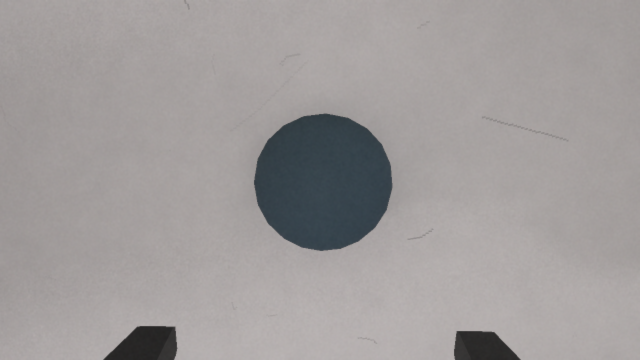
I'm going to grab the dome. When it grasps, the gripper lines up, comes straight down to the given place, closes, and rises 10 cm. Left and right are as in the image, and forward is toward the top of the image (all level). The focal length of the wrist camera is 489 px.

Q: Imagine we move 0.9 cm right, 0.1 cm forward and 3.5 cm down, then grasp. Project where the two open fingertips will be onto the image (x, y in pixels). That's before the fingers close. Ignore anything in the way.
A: (240, 258) and (454, 262)

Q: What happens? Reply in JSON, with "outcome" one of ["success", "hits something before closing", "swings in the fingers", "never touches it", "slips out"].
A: {"outcome": "never touches it"}

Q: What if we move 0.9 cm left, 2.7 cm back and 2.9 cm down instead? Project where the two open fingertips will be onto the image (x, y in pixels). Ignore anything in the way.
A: (182, 353) and (391, 356)
